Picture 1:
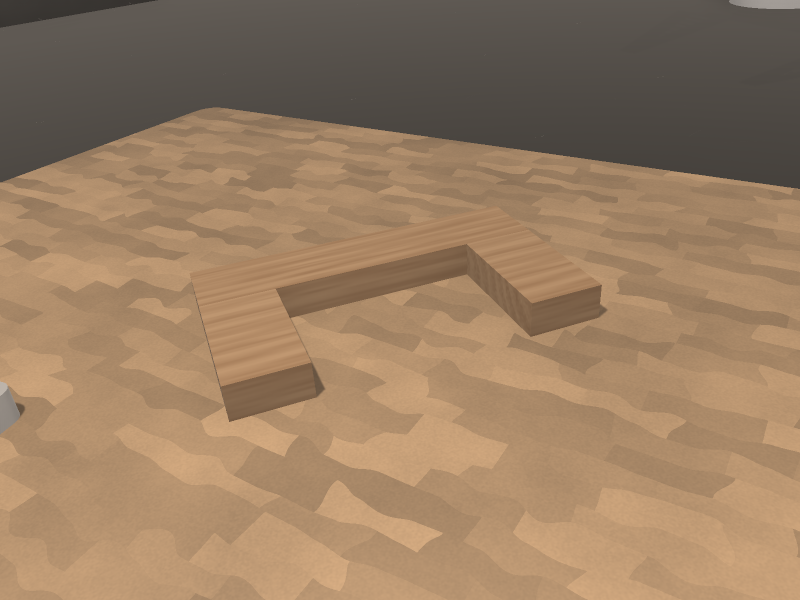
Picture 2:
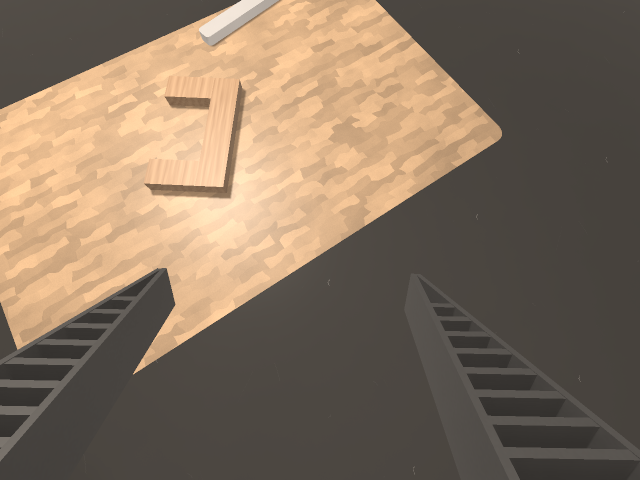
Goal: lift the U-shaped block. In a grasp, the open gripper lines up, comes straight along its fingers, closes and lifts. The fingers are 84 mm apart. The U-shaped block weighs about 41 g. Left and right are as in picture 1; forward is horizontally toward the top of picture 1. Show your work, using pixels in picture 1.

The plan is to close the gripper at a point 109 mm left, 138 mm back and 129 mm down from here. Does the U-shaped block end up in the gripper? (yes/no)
Open fingertips: (367, 167) and (459, 248)
Their height above the table: 26 mm
Way in: clear.
Between the pads: nothing. They close 12 mm to the side of it.
Answer: no
